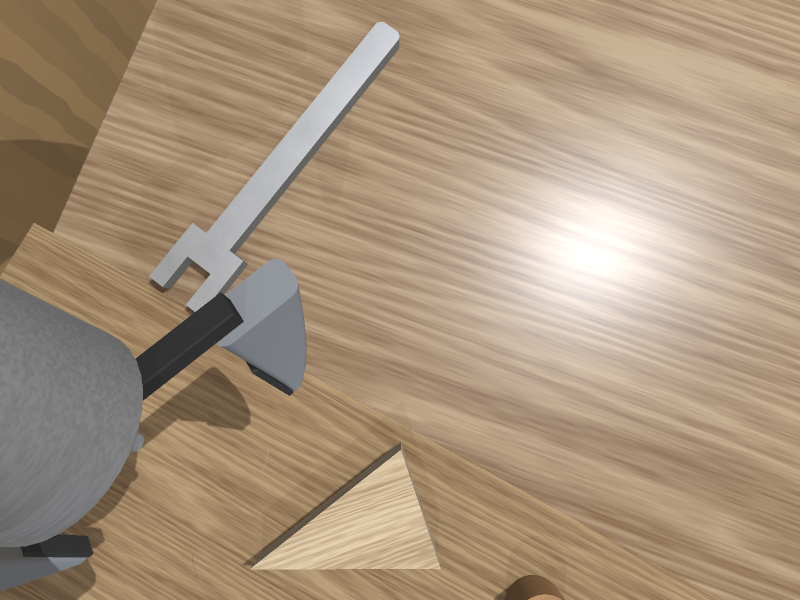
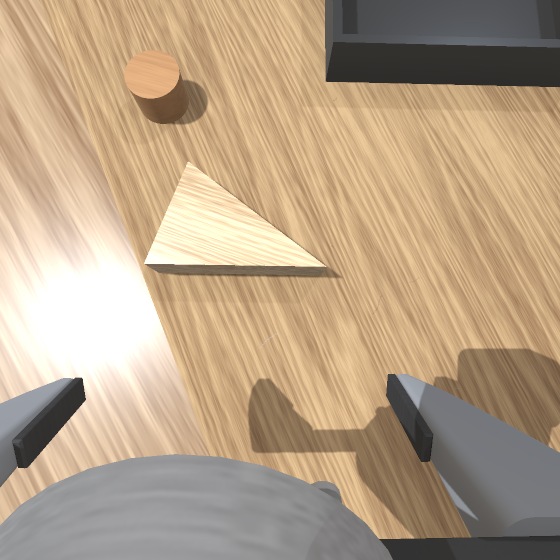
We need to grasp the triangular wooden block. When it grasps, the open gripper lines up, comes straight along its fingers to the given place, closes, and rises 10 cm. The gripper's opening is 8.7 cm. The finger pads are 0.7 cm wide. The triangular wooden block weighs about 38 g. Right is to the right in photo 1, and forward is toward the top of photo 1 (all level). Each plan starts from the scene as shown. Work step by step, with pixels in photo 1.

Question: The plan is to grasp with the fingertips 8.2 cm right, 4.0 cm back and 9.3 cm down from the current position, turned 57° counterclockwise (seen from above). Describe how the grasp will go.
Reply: Open fingertips: (403, 424) and (420, 594)
Their height above the table: 0.6 cm
Way in: clear.
The fingers overlap it by 2.2 cm from their tips.
Width at the pads: 5.7 cm
Once gripped, the pads press on it head-on.
Weight: about 38 g
Center of mass: (365, 521)
The pads can hold that.
Answer: It's held firmly, and lifts cleanly.

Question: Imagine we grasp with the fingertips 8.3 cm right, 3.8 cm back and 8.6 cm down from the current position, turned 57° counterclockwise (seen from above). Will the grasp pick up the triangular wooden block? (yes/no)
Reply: Open fingertips: (404, 423) and (422, 597)
Their height above the table: 1.3 cm
Way in: clear.
The fingers overlap it by 1.4 cm from their tips.
Width at the pads: 5.7 cm
Once gripped, the pads press on it head-on.
Weight: about 38 g
Center of mass: (365, 521)
The pads can hold that.
Answer: yes
